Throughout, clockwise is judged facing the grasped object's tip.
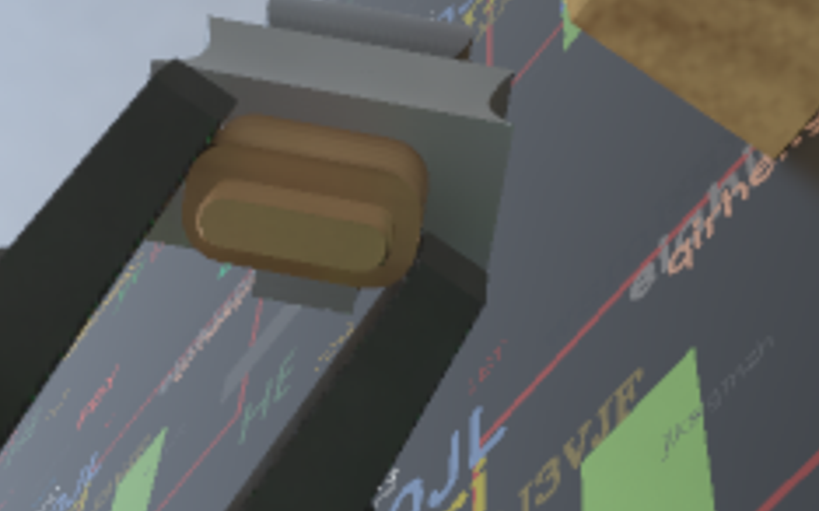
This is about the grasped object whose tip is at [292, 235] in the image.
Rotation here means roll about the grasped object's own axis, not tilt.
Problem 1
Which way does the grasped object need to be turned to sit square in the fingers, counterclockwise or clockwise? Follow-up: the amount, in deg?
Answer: 25° clockwise
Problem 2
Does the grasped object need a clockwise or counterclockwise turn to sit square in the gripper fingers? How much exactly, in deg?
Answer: 25° clockwise
